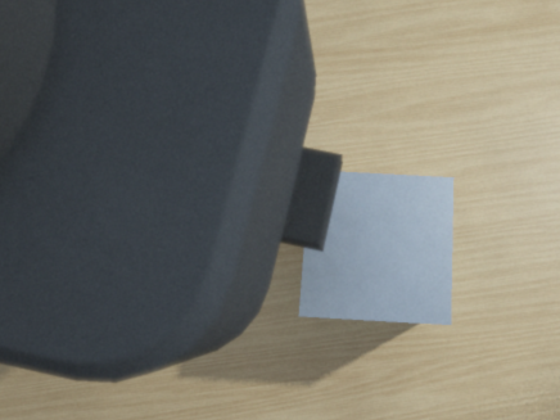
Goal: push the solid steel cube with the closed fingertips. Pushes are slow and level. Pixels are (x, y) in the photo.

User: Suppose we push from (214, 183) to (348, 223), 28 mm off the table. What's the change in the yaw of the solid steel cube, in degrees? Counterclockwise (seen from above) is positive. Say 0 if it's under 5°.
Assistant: -11

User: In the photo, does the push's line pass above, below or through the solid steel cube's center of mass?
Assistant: Above it

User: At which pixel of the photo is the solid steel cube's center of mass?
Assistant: (374, 253)

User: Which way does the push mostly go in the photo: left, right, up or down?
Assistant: right
